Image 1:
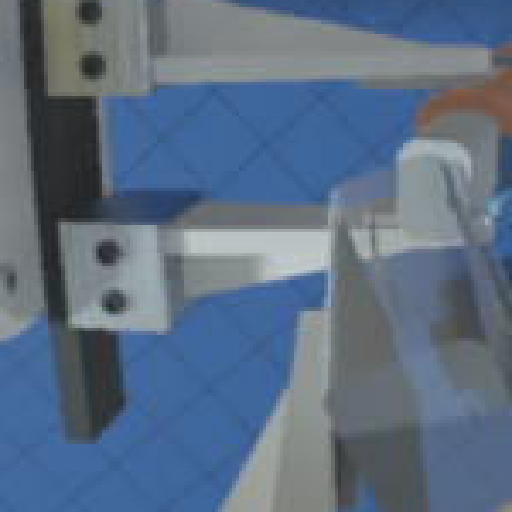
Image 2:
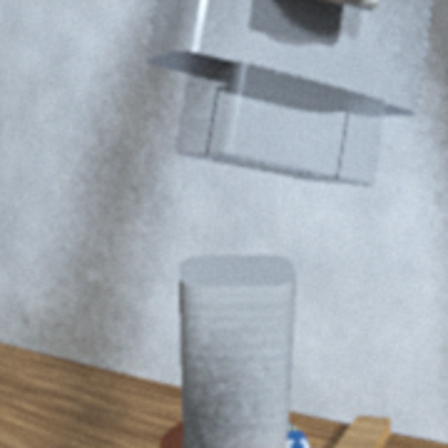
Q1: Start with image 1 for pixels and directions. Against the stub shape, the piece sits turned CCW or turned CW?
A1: CCW

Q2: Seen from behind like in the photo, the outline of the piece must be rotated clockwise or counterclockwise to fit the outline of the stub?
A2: clockwise

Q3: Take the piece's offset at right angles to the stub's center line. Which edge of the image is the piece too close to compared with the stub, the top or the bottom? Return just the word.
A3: bottom

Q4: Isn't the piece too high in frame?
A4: No

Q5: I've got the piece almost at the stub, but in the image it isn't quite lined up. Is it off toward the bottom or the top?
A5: bottom

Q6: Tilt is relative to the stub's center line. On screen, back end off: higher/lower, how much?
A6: Lower, 11°

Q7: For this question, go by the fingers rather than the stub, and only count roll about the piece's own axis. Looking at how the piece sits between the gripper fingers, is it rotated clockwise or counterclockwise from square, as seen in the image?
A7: Counterclockwise

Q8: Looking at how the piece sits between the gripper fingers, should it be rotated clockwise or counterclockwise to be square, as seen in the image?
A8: Clockwise

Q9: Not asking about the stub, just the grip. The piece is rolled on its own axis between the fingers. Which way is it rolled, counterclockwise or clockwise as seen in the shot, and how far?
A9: Counterclockwise, 20°

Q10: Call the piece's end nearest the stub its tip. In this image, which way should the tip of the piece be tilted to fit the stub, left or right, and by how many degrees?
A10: Right, 16 degrees

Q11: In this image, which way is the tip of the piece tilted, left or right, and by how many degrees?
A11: Left, 16 degrees

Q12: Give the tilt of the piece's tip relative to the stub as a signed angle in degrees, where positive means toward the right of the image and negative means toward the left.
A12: -16°

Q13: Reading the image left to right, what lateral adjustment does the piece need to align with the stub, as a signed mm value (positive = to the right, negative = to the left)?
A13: -1.3 mm
